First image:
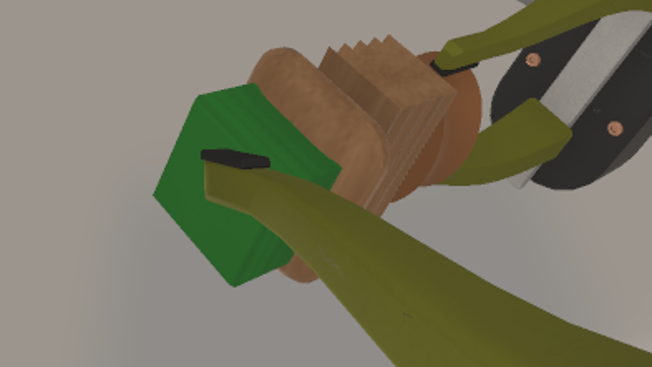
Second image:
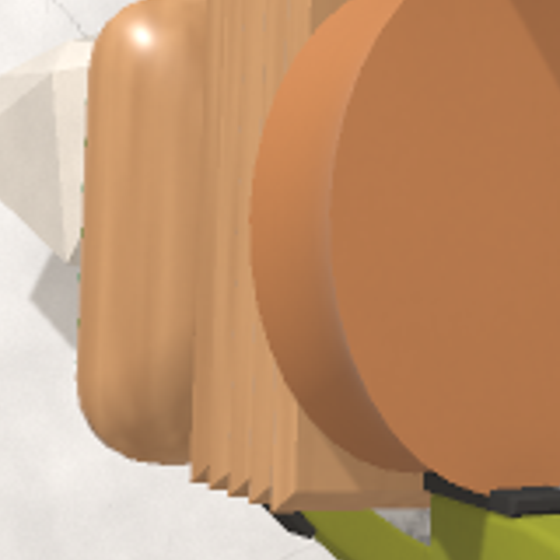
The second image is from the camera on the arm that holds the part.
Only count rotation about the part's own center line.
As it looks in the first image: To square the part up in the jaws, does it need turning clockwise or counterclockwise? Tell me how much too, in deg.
clockwise, 3°
